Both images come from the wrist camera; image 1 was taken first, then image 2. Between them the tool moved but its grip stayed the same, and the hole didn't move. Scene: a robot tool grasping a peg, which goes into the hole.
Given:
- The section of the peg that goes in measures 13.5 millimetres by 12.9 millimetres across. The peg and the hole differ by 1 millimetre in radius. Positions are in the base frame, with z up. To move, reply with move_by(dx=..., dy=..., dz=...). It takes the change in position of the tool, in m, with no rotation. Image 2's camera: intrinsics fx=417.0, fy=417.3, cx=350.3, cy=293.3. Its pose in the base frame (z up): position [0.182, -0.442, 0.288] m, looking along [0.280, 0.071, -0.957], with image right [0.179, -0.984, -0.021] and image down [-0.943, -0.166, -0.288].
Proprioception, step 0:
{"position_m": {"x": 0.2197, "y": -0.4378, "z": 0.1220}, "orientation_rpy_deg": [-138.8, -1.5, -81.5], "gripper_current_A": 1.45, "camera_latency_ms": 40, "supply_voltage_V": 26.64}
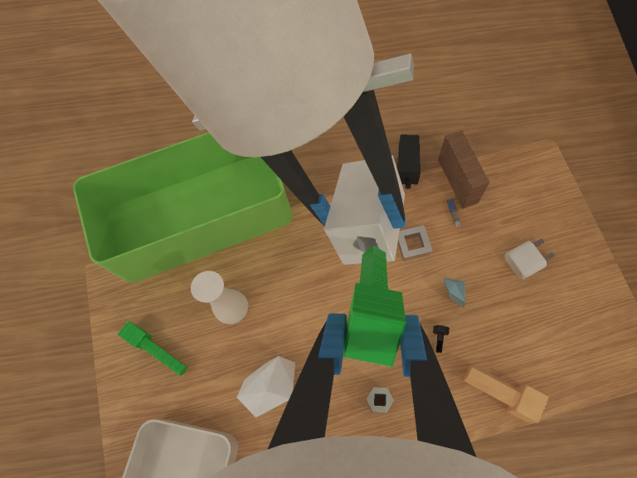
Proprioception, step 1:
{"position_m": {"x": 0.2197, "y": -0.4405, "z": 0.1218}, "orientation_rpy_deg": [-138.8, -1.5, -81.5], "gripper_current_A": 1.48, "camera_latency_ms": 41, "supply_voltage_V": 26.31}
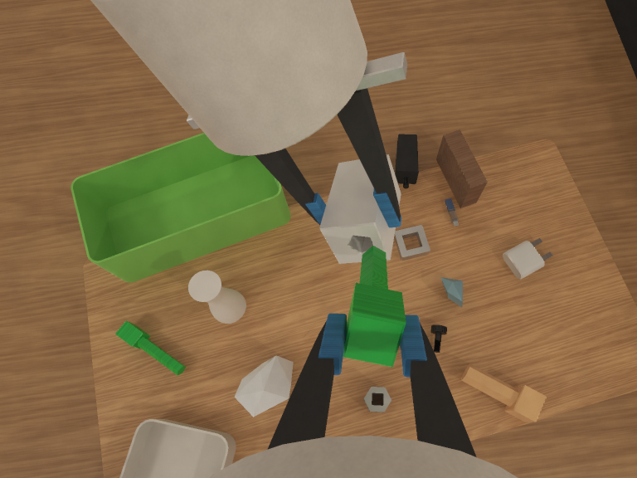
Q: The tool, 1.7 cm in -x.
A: move_by(dx=-0.0170, dy=0.0000, dz=0.0000)

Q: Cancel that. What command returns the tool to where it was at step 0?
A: move_by(dx=0.0000, dy=0.0027, dz=0.0002)
